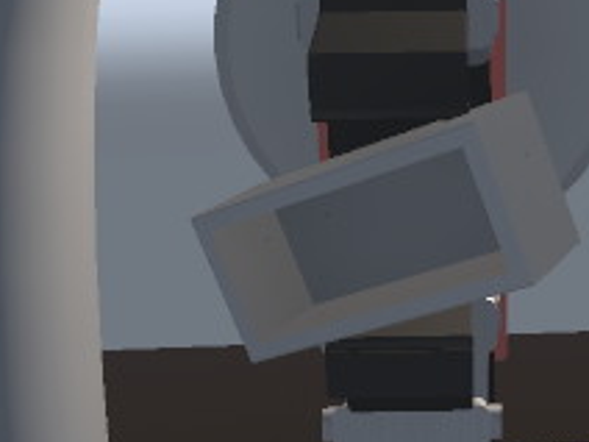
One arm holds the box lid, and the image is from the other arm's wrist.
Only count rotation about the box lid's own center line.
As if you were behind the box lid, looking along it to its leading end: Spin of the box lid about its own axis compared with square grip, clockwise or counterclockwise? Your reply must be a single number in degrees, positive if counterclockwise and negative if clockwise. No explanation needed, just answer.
-21

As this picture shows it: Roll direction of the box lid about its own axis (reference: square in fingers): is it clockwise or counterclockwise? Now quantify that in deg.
Counterclockwise, 21°

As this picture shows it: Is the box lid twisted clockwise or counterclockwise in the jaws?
Counterclockwise

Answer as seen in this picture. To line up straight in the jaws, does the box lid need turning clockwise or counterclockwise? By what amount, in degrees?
Clockwise, 21°
